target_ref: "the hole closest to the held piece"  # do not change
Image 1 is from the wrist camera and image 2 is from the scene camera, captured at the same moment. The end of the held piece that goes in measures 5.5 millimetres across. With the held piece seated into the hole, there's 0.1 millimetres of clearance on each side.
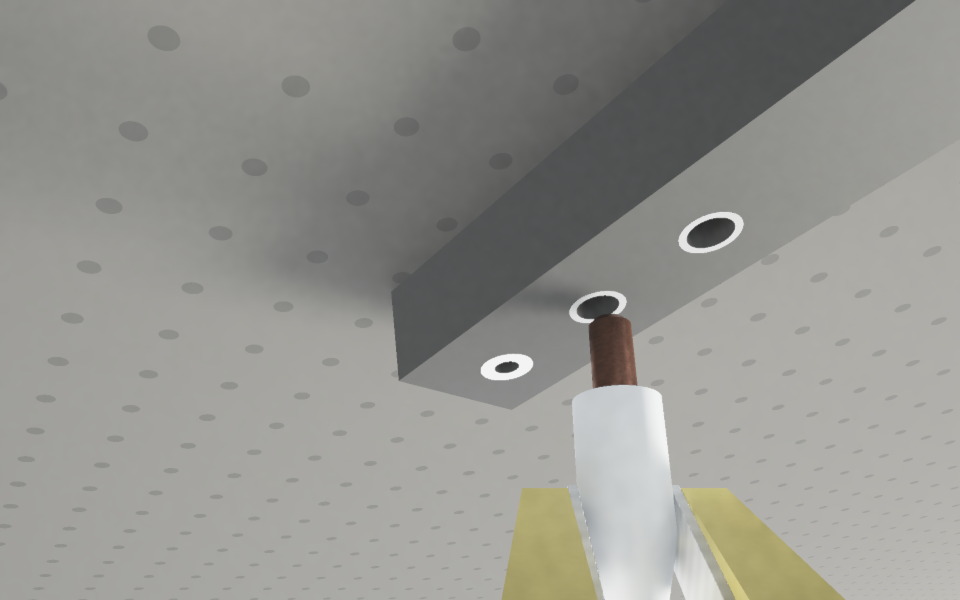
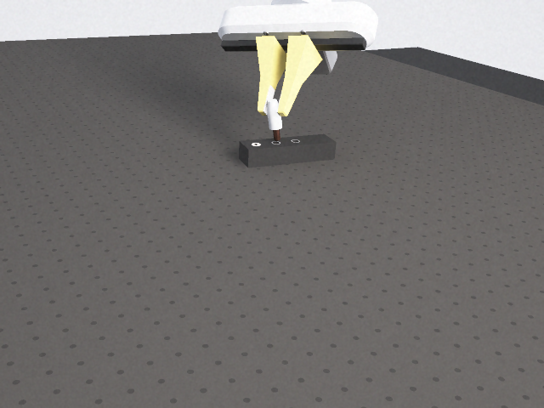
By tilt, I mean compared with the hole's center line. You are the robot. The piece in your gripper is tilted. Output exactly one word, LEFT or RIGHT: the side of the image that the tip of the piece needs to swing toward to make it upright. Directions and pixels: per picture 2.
LEFT

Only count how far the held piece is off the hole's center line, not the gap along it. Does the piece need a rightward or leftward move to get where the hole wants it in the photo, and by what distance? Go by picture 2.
Leftward, 1.0 mm

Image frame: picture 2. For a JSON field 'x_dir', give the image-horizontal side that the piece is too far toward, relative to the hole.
right

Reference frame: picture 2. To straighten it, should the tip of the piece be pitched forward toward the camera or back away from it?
The tip should be pitched forward toward the camera.

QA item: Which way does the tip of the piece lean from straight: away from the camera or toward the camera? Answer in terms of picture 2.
The tip leans 2° away from the camera.
